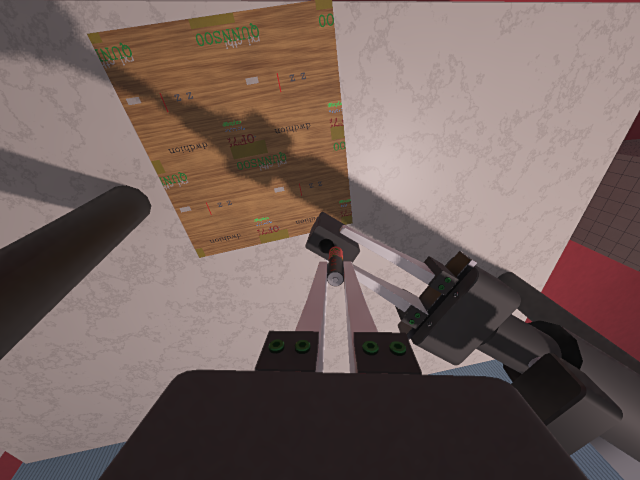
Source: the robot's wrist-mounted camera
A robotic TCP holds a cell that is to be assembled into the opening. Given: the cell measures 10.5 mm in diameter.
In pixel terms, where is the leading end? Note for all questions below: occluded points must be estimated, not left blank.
(335, 252)
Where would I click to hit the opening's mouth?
(326, 246)
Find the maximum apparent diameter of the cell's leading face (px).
13 px
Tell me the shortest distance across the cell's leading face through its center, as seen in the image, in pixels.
12 px
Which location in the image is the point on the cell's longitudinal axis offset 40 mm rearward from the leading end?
(335, 276)
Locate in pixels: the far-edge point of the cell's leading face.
(335, 258)
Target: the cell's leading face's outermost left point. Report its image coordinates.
(329, 252)
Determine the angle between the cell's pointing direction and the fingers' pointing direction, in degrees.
1°
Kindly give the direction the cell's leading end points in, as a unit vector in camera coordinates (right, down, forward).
[0.07, -0.32, 0.94]
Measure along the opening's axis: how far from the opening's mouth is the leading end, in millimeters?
2.8 mm
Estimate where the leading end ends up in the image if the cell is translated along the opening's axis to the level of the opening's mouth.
(335, 251)
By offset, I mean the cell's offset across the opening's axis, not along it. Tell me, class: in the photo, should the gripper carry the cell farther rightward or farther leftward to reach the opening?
It should carry it farther leftward.
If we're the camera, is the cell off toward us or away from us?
away from us
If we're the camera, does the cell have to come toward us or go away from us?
toward us
